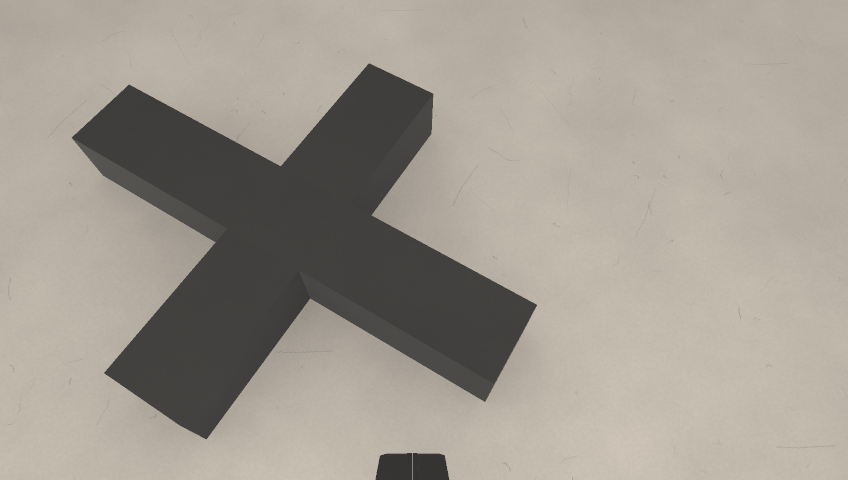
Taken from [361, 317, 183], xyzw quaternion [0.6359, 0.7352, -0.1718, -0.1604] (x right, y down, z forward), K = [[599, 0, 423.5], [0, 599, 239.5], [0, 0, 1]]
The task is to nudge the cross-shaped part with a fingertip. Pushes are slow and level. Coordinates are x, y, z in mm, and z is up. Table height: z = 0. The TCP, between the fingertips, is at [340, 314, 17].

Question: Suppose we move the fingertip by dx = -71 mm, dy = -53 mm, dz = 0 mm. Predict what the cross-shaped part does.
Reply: It slides along with almost no turn.

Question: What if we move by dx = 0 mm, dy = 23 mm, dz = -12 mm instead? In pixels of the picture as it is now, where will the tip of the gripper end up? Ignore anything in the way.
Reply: [492, 476]
